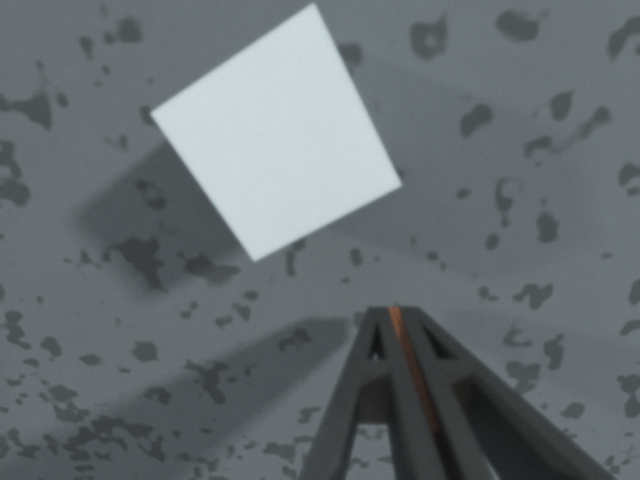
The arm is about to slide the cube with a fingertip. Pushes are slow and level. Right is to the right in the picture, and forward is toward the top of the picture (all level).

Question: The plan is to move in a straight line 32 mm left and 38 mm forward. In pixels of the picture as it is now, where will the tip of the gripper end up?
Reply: (255, 174)

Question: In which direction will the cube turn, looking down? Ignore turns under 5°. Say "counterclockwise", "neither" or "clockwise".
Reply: clockwise
